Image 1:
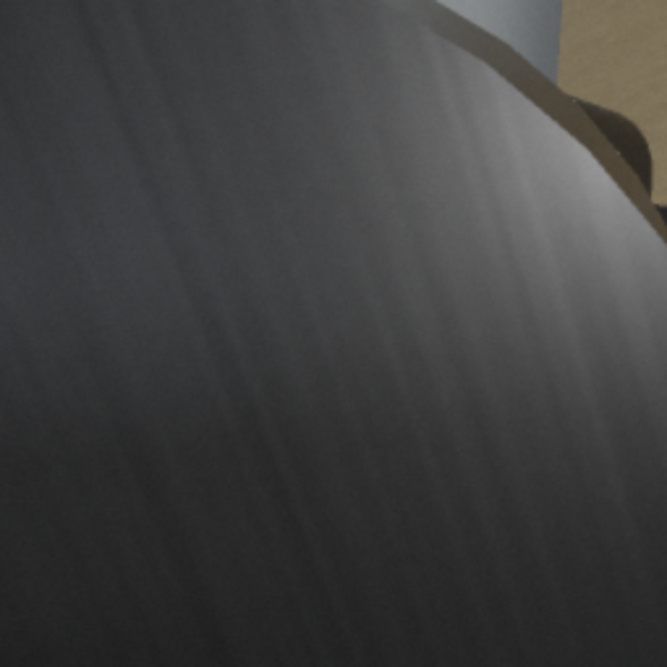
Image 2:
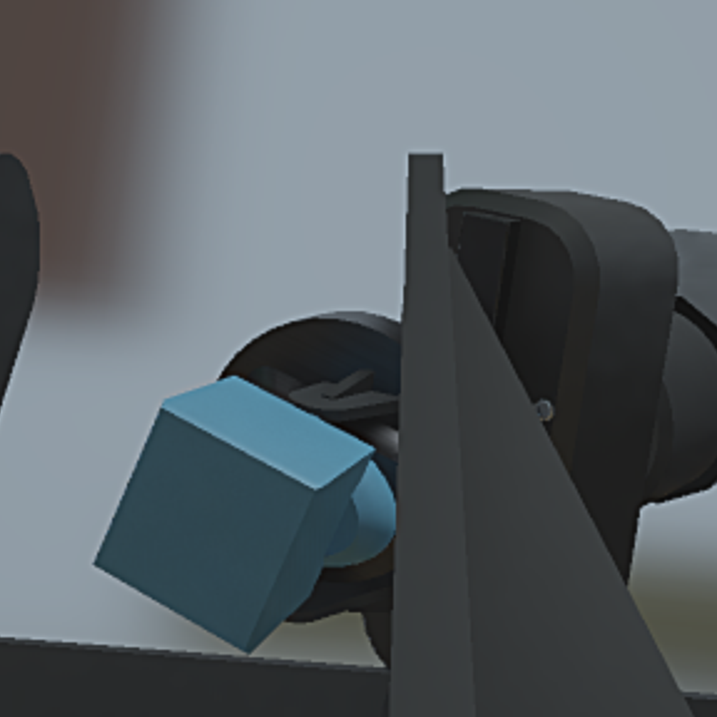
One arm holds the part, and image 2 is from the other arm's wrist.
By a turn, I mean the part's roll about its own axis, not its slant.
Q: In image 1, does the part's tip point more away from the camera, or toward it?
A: Away

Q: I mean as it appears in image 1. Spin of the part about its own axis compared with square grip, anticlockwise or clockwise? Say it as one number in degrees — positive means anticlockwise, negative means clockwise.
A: 15

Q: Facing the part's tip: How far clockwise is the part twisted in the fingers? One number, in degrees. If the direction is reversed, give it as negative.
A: 15
